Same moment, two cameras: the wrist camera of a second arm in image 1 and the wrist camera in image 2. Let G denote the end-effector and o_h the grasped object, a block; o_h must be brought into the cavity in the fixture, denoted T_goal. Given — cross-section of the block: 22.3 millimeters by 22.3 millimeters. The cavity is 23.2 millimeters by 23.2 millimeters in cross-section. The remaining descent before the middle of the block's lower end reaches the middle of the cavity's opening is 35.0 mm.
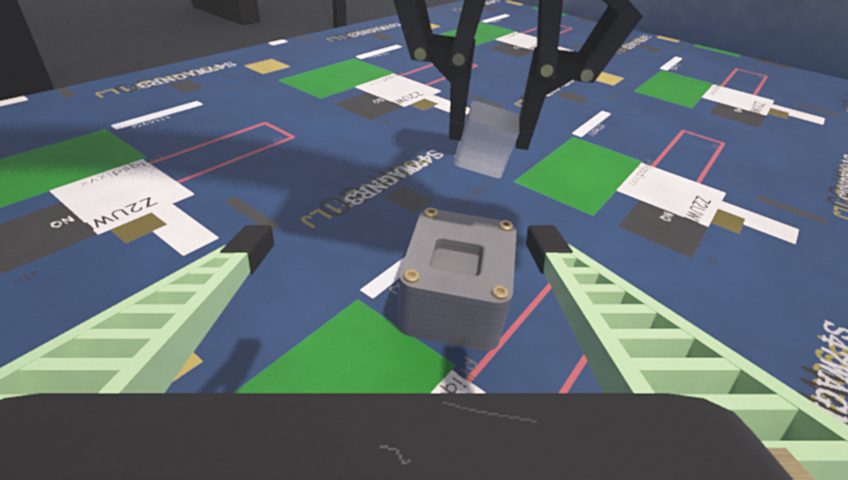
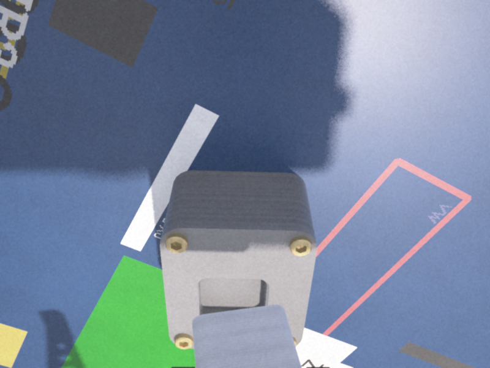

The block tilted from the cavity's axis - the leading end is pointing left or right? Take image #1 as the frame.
left
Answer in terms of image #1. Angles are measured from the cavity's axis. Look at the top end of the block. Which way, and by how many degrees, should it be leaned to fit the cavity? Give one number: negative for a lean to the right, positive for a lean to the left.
+10°
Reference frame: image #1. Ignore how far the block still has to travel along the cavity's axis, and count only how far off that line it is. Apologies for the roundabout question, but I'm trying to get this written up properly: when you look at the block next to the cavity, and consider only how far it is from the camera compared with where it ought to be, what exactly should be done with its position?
Move it closer to the camera
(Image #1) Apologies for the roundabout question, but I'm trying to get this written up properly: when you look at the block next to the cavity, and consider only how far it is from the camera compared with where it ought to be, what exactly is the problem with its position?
It's too far from the camera
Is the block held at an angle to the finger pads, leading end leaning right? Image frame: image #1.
no
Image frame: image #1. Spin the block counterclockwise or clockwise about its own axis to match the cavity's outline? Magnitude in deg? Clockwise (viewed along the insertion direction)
2° clockwise
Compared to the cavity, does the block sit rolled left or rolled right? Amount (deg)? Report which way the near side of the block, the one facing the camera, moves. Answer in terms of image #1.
2° right
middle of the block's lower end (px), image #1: [479, 160]
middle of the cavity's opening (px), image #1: [457, 255]
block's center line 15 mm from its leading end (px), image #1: [489, 131]
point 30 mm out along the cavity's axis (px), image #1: [465, 201]
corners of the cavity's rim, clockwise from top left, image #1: [437, 235], [484, 244], [480, 276], [428, 266]
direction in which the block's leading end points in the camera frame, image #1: [-0.24, 0.75, 0.62]
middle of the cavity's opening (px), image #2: [232, 303]
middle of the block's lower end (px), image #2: [239, 338]
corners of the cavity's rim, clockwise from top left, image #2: [197, 279], [267, 280], [263, 325], [199, 324]
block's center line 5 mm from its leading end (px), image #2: [242, 356]
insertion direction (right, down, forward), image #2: [0.00, -0.58, 0.82]
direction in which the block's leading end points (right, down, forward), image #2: [-0.17, -0.57, 0.81]
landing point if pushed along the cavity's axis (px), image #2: [240, 242]
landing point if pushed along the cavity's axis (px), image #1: [468, 221]
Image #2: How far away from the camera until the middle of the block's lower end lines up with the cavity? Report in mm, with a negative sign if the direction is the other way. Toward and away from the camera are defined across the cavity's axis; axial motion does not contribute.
28.4
